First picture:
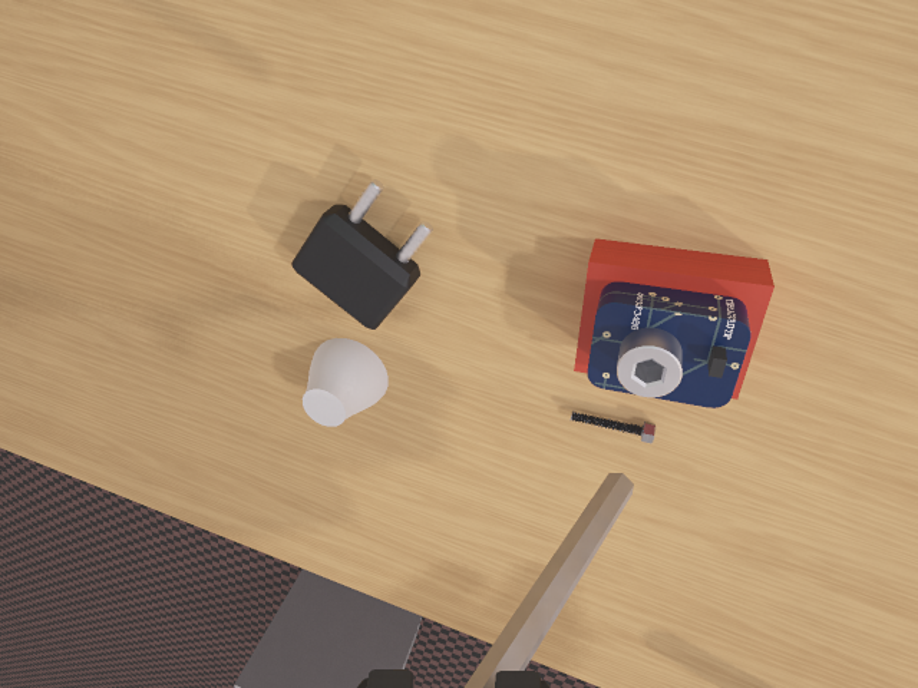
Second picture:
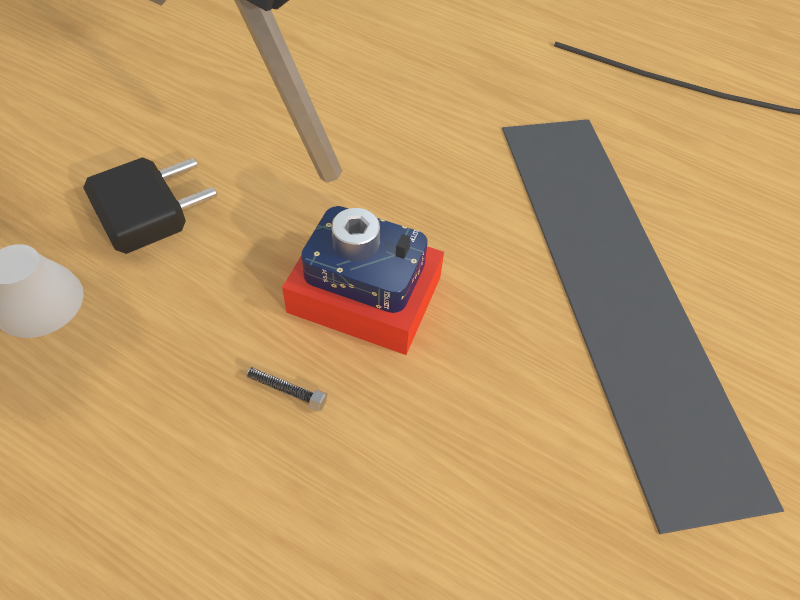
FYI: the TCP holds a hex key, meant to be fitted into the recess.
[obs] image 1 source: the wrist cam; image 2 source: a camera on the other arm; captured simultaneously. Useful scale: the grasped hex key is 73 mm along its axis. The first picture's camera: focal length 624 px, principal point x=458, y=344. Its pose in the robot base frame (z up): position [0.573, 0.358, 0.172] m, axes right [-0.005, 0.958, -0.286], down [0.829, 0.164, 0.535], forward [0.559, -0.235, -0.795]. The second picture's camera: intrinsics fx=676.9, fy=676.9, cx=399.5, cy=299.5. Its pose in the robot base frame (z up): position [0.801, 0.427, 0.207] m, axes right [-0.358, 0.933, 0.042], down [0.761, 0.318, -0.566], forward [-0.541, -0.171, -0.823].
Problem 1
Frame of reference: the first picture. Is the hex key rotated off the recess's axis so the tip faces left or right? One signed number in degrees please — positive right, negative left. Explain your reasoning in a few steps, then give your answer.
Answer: Tip at x=621, y=482
30 mm back along its center line: x=557, y=581
If it were straight, that would be at x=608, y=598
The difference has a component of 52.9 px left
At about 5.49 px/mm, that's 52.9 / 5.49 = 9.6 mm
Its rear end leans asin(9.6 / 30) = 19° that way, so its tip points right
So: 19
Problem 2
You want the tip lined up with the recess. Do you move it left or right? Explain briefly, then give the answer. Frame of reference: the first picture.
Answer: Tip at x=621, y=482, recess at x=648, y=373
Gap along the axis ≈ 30.2 mm
Pushed straight in, it lands at x=630, y=400
Its miss has a component of 15.6 px left
Scale that way ≈ 4.07 px/mm
Offset = 15.6 / 4.07 = 3.8 mm
So: Right
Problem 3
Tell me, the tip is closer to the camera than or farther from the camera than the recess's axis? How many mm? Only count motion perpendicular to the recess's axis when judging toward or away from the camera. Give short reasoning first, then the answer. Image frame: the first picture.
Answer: The first picture: tip at x=621, y=482, recess at x=648, y=373
The second picture: tip at x=331, y=175, recess at x=355, y=225
Let g be the gap along the axis, d the offset away from the first picture's camera, and s the offset to the right in the first picture
s ≈ -3.8 mm
In the first picture it looks 24.7 mm out along the axis: 0.57 g + 0.82 d + 0.02 s = 24.7
In the second picture it looks 14.1 mm out along the axis: 0.65 g - 0.72 d - 0.25 s = 14.1
Solving: g = 30.3 mm, d = 9.1 mm
So: 9.1 mm farther
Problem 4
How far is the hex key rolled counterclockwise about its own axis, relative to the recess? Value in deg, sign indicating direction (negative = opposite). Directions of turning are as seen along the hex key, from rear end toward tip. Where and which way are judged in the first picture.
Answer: 0
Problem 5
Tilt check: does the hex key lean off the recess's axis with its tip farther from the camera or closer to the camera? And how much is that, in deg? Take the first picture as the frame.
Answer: 1° closer
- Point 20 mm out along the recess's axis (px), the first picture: x=644, y=423
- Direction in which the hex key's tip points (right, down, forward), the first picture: [0.58, -0.48, 0.66]
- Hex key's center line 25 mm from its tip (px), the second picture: x=298, y=103
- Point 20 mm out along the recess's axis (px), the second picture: x=354, y=181
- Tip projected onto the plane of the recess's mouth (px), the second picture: x=335, y=242
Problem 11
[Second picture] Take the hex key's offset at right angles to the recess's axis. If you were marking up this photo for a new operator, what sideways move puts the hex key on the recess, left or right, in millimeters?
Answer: Right, 6.8 mm
